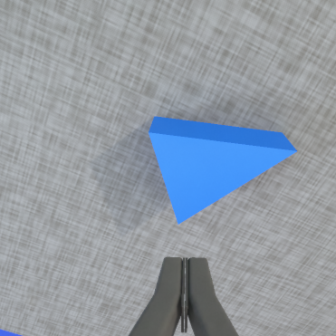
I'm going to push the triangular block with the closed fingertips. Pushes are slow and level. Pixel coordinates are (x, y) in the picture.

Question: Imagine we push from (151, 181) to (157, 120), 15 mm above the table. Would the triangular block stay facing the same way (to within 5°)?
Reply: No
